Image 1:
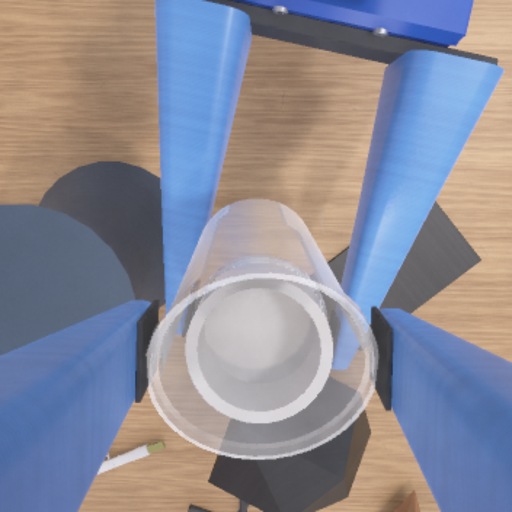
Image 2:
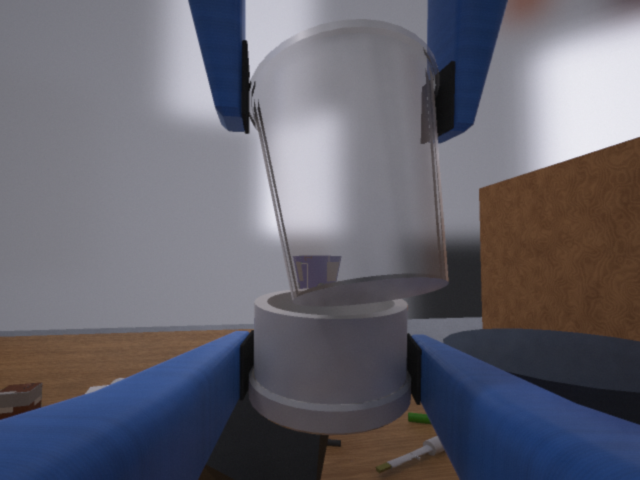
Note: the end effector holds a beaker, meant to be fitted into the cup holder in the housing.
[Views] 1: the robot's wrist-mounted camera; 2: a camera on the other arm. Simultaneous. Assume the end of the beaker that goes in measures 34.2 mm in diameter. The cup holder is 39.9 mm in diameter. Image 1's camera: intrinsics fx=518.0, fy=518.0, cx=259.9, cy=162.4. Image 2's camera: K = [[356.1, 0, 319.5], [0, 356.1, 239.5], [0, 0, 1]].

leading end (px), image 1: (255, 249)
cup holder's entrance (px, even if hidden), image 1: (259, 350)
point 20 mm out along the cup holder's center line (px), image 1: (258, 376)
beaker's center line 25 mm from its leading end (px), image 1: (258, 298)
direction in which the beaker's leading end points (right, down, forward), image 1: [-0.04, -0.35, 0.93]
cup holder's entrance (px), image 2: (330, 300)
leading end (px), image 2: (368, 294)
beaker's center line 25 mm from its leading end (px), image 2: (354, 192)
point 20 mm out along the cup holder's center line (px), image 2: (331, 237)
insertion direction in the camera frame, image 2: [-0.01, 1.00, 0.03]
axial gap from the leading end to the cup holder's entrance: 7.9 mm
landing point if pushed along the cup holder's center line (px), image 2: (368, 329)
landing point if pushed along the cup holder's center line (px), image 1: (256, 245)

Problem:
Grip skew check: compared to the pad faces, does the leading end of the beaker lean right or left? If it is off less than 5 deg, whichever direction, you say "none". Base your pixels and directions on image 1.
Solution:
none

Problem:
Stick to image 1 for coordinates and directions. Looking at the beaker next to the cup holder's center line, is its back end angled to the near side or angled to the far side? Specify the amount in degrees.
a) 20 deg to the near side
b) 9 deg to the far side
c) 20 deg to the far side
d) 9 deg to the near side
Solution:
c

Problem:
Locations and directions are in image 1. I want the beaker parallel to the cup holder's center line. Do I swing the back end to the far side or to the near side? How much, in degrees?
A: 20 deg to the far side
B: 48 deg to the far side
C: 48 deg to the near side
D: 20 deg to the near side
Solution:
D

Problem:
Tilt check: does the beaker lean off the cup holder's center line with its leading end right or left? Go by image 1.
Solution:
left

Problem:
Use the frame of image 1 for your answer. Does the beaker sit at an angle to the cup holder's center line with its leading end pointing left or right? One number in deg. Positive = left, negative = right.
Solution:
4

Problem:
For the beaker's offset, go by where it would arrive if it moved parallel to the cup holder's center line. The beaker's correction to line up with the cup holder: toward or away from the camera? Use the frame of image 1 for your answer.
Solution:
Away

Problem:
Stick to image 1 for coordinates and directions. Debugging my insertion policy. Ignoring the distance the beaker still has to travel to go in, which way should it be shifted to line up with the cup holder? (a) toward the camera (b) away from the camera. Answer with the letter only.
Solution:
b

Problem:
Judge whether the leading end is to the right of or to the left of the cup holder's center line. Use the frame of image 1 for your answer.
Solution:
left

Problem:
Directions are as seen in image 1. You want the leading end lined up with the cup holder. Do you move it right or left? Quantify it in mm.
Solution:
2.8 mm right

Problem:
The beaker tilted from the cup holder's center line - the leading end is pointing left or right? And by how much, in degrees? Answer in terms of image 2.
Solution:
8 deg right

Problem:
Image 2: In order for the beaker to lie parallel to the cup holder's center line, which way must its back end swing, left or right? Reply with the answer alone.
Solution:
right
